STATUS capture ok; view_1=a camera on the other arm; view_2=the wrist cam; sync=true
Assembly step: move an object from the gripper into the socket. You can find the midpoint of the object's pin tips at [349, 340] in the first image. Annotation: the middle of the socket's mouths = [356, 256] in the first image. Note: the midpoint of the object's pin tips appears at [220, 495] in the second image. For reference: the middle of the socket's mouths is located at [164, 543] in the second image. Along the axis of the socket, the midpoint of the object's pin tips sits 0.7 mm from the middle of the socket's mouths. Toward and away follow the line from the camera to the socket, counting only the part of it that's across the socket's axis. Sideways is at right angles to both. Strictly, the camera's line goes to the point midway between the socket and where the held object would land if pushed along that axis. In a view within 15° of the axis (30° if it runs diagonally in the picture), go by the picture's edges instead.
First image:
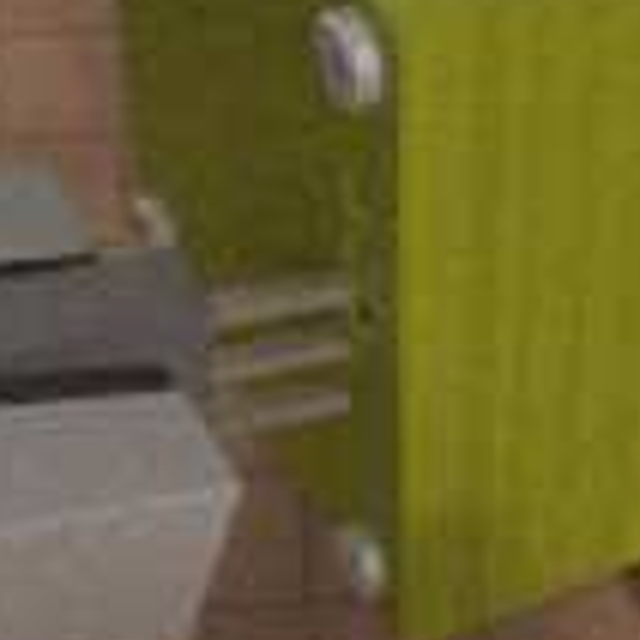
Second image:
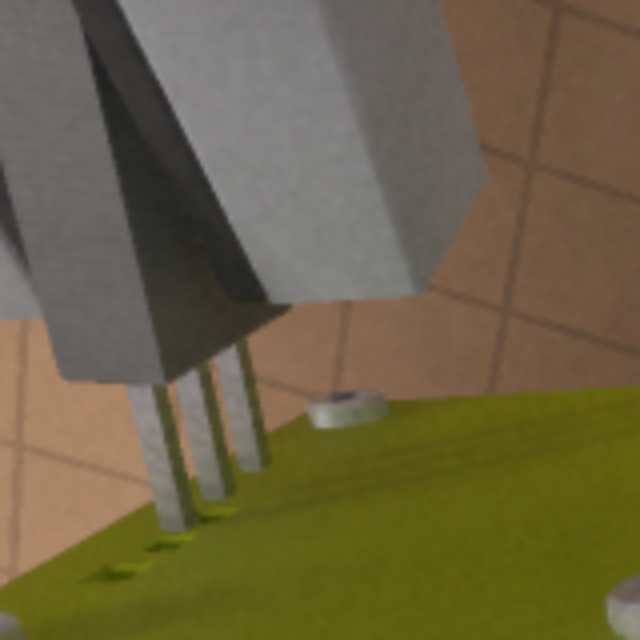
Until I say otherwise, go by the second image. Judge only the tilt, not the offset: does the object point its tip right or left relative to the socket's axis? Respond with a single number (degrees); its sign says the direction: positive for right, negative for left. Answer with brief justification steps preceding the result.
Tip at [220, 495]
20 mm back along its center line: [152, 195]
If it were straight, that would be at [121, 190]
The difference has a component of 26.9 px right
At about 18.82 px/mm, that's 26.9 / 18.82 = 1.4 mm
Its back end leans asin(1.4 / 20) = 4° that way, so its tip points left
So: -4
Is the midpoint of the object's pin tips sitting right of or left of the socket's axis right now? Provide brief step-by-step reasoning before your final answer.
Tip at [220, 495], socket at [164, 543]
Gap along the axis ≈ 0.7 mm
Pushed straight in, it lands at [223, 505]
Its miss has a component of 68.6 px right
Scale that way ≈ 17.64 px/mm
Offset = 68.6 / 17.64 = 3.9 mm
So: right
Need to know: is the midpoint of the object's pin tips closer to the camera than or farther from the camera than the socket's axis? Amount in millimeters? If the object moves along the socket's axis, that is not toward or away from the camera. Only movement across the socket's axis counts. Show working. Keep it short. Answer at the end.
The second image: tip at [220, 495], socket at [164, 543]
The first image: tip at [349, 340], socket at [356, 256]
Let g be the gap along the axis, d the offset away from the second image's camera, and s the offset to the right in the second image
s ≈ 3.9 mm
In the second image it looks 2.3 mm out along the axis: 0.96 g + 0.27 d = 2.3
In the first image it looks 5.0 mm across the axis (down is positive): 0.97 d - 0.26 s = 5.0
Solving: g = 0.7 mm, d = 6.2 mm
So: 6.2 mm farther
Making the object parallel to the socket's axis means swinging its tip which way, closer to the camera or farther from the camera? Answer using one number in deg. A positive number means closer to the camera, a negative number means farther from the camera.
8
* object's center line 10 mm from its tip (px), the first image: [206, 368]
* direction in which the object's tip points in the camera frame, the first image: [0.95, -0.24, 0.22]
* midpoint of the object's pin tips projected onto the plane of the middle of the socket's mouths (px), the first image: [359, 337]
